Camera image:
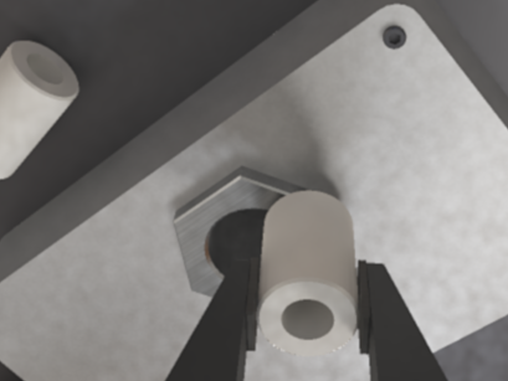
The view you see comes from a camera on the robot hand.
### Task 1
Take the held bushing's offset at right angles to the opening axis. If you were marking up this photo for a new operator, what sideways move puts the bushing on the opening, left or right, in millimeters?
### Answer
Left, 9.8 mm
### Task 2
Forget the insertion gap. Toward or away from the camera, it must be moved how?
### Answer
Away from the camera
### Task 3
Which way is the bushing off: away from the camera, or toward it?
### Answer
toward
